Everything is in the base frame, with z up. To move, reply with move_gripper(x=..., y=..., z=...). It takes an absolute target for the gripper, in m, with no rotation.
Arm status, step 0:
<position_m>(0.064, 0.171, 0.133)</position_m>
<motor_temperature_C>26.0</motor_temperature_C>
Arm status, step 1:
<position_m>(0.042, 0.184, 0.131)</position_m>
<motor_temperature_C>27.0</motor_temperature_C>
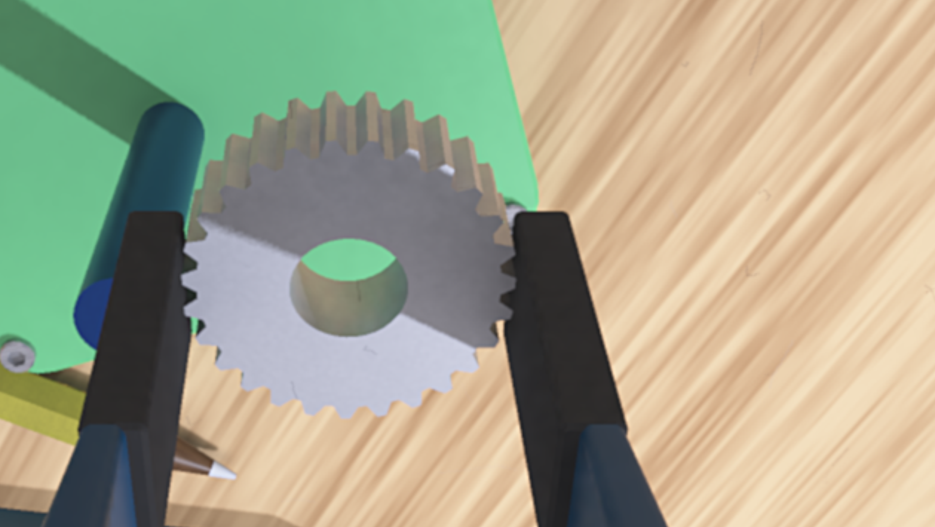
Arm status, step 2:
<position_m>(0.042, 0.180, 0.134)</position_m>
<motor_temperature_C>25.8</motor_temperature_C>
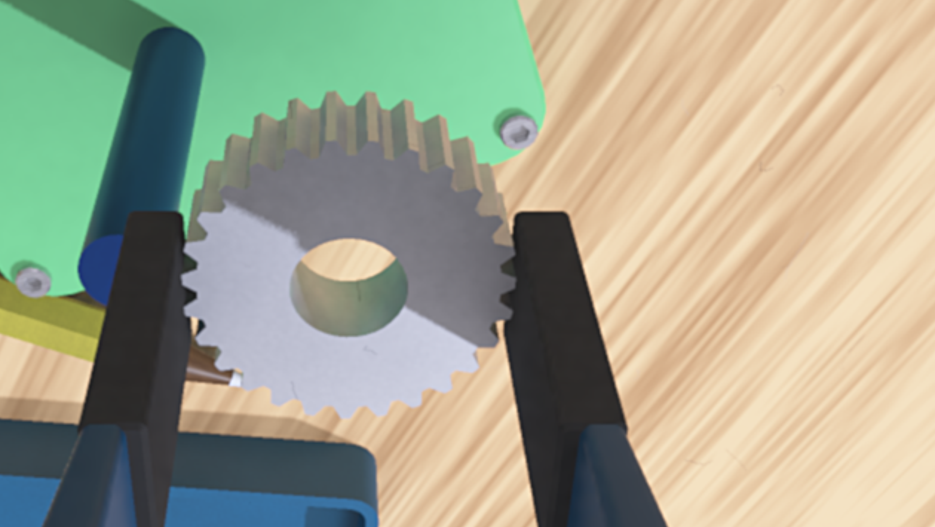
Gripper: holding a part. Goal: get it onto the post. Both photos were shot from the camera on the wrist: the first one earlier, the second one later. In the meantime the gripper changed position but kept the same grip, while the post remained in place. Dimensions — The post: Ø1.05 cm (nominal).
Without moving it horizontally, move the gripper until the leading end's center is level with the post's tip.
move_gripper(x=0.042, y=0.180, z=0.126)
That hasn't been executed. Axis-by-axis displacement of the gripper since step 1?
(0.000, -0.004, 0.003)
